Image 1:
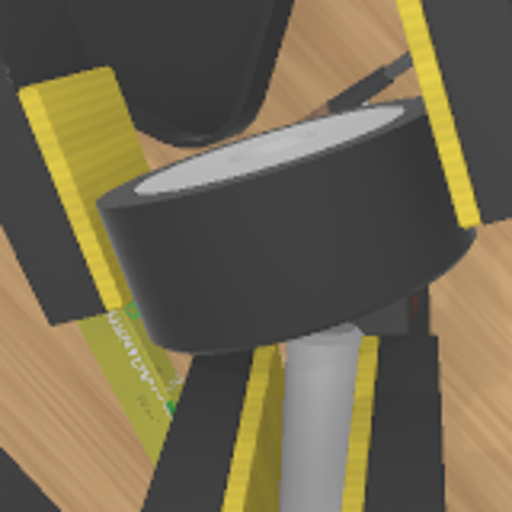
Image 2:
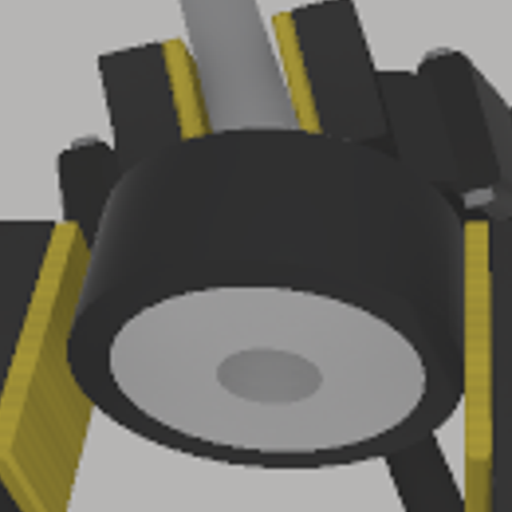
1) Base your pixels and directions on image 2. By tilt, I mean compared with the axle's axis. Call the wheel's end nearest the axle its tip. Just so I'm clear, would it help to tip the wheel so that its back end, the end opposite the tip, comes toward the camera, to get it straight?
Yes
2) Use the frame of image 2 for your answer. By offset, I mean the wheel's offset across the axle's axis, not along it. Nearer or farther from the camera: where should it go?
nearer
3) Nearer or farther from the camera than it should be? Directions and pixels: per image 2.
farther
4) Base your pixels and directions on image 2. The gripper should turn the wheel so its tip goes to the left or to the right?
So the tip goes to the left.
